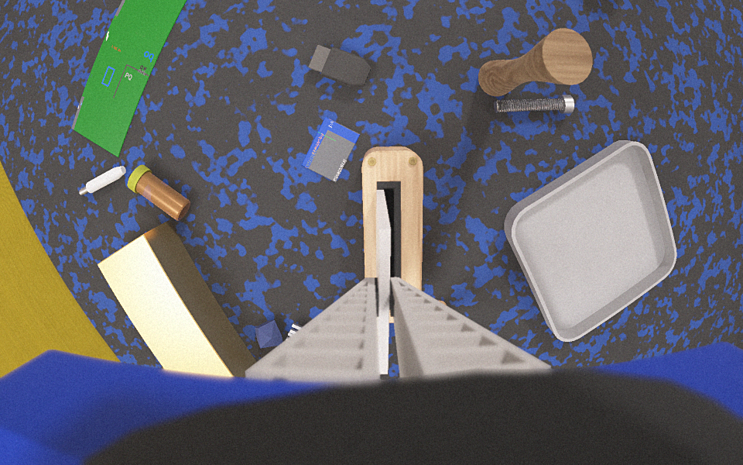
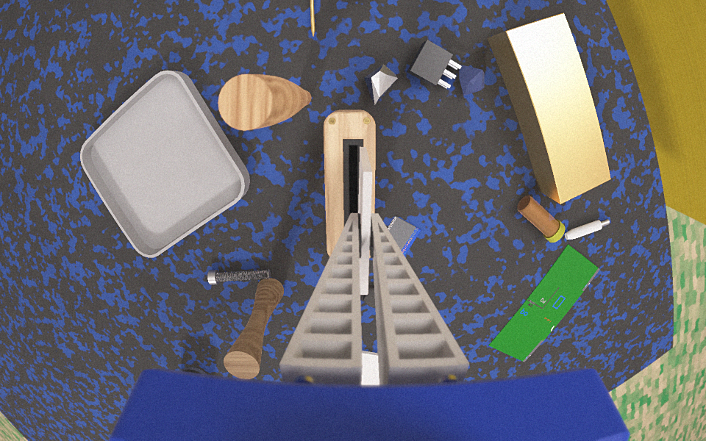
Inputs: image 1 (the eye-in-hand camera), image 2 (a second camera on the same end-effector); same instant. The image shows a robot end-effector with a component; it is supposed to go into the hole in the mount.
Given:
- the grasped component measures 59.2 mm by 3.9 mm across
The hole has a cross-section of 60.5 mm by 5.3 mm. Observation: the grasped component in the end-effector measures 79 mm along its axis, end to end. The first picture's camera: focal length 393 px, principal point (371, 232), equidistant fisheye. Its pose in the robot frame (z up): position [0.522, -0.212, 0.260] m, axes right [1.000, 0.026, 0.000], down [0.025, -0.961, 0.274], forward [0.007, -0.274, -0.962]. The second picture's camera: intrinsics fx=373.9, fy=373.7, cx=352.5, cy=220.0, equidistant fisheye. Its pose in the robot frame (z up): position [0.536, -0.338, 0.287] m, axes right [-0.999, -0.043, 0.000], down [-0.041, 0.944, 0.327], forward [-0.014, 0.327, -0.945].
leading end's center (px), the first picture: (379, 243)
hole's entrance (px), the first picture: (389, 243)
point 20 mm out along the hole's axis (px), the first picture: (391, 255)
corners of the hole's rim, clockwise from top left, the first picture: (383, 188), (393, 188), (394, 293), (385, 293)
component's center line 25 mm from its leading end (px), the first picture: (380, 258)
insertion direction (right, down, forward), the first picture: [0.00, -0.27, 0.96]
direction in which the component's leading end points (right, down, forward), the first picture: [0.00, -0.27, 0.96]
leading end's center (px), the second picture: (361, 192)
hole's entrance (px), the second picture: (353, 191)
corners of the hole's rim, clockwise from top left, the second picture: (348, 145), (357, 145), (357, 235), (349, 235)
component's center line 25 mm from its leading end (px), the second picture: (362, 203)
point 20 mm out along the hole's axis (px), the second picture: (353, 200)
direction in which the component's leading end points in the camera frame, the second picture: [0.00, -0.33, 0.94]
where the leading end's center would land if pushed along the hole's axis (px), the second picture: (361, 192)
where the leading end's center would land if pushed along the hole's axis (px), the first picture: (379, 243)
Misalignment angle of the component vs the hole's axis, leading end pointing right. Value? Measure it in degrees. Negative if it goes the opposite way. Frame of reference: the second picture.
0
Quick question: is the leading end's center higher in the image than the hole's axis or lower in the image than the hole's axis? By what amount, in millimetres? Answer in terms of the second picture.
0.2 mm lower
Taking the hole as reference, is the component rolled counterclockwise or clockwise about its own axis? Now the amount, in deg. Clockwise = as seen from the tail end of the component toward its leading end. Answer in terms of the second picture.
1° clockwise
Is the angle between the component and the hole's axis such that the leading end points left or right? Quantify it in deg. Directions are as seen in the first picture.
0°
